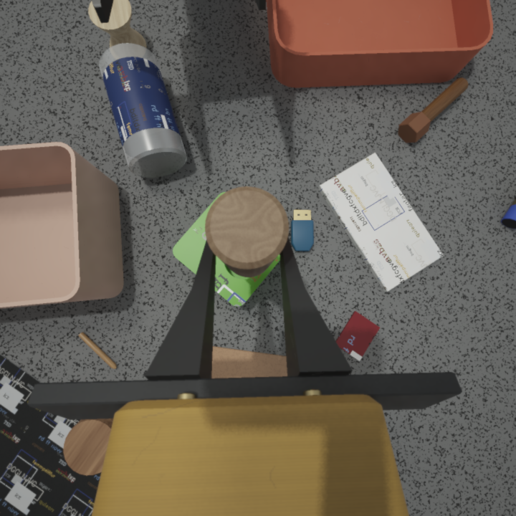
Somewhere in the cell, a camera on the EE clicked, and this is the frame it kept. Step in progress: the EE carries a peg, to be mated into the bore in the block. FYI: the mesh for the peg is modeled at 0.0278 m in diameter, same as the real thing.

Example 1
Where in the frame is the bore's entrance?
(243,259)
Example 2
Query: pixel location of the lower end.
(248,253)
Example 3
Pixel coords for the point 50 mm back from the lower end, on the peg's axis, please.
(247,239)
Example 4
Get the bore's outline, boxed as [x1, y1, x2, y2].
[223, 239, 263, 279]
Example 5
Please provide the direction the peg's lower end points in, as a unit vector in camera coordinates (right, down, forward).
[-0.02, 0.10, 0.99]
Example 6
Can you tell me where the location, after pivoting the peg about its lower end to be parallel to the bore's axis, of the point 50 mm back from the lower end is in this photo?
(248,239)
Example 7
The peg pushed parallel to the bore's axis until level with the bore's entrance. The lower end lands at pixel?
(248,260)
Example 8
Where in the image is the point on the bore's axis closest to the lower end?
(242,252)
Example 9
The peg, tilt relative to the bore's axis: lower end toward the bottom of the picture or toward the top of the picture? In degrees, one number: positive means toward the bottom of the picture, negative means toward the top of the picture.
0
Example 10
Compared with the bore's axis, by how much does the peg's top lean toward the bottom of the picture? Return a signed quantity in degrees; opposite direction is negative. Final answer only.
0
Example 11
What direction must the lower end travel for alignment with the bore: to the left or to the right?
left
